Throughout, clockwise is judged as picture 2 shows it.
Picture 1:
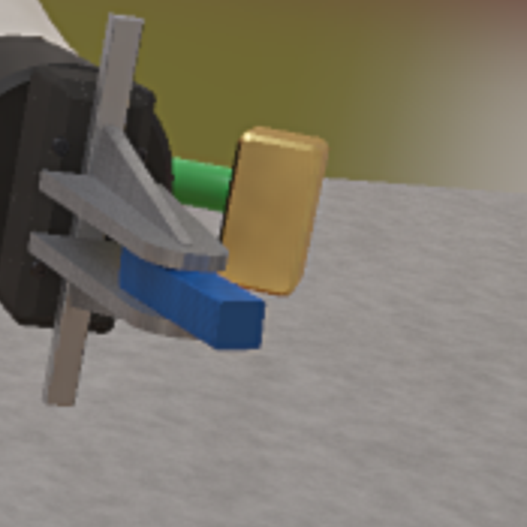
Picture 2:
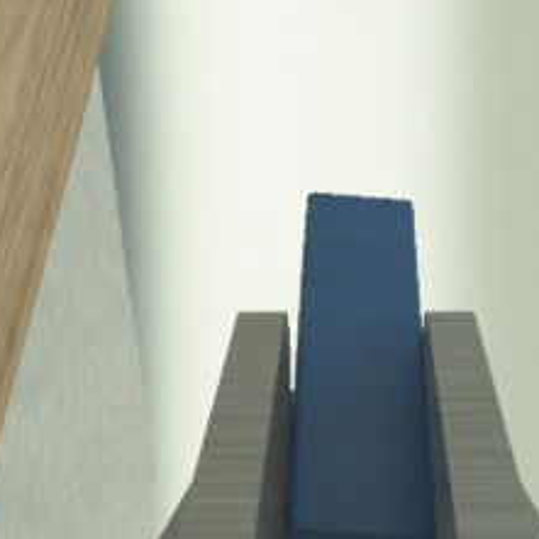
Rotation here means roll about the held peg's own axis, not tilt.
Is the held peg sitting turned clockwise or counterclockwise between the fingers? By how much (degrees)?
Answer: clockwise, 5°
